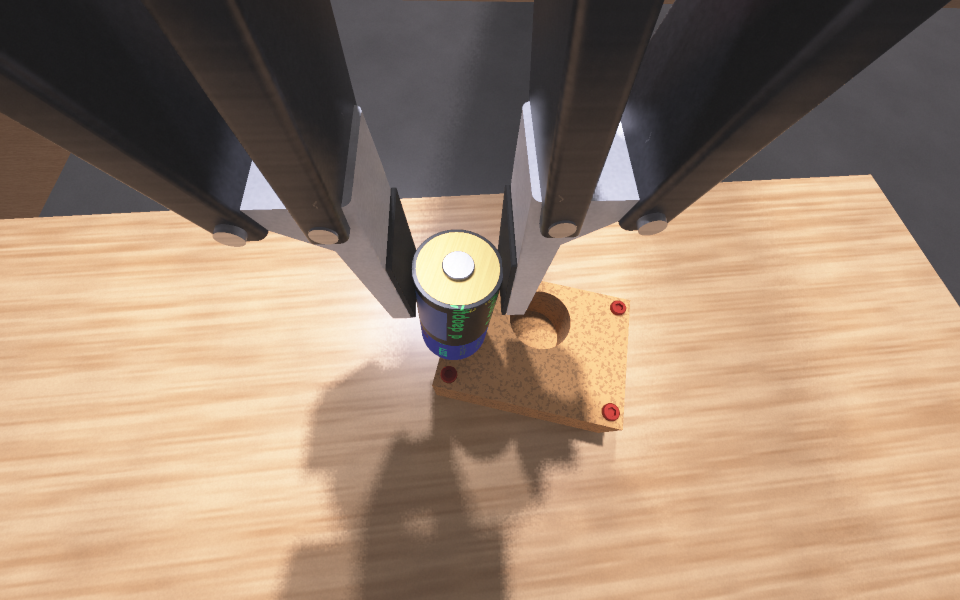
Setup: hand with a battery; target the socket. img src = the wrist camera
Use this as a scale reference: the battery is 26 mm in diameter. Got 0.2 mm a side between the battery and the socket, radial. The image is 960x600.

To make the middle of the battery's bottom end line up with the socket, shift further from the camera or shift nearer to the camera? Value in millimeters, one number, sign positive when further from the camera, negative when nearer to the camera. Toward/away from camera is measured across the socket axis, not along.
16.7
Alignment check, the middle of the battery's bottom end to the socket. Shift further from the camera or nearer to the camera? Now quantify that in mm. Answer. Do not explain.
16.7 mm further
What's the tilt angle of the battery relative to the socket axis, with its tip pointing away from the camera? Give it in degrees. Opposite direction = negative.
-3
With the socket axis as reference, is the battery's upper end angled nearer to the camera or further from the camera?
further
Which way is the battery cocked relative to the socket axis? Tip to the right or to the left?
left
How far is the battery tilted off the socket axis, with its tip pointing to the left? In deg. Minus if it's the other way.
2
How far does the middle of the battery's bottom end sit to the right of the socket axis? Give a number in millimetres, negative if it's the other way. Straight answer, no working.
-33.6
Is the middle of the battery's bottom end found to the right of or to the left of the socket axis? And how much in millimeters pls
33.6 mm left
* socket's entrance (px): [540, 319]
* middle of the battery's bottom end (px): [454, 329]
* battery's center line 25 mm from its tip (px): [455, 303]
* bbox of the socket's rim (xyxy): [509, 291, 570, 348]
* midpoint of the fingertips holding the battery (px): [458, 283]
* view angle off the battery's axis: 20 deg
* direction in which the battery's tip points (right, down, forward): [-0.09, 0.42, 0.90]
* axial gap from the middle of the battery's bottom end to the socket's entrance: 5.3 mm
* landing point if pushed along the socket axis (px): [454, 333]
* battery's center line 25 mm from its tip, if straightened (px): [452, 306]
